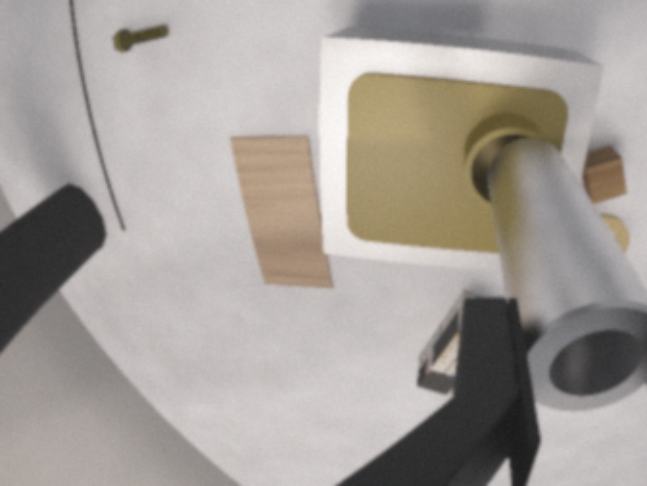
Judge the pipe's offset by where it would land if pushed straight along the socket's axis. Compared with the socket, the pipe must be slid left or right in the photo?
Left

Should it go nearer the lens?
Yes

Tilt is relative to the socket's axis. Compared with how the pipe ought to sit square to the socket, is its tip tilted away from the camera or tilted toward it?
Away from the camera

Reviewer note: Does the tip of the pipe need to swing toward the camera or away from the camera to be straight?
The tip needs to swing 3° toward the camera.

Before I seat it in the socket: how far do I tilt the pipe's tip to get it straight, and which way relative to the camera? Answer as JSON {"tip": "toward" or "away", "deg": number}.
{"tip": "toward", "deg": 3}
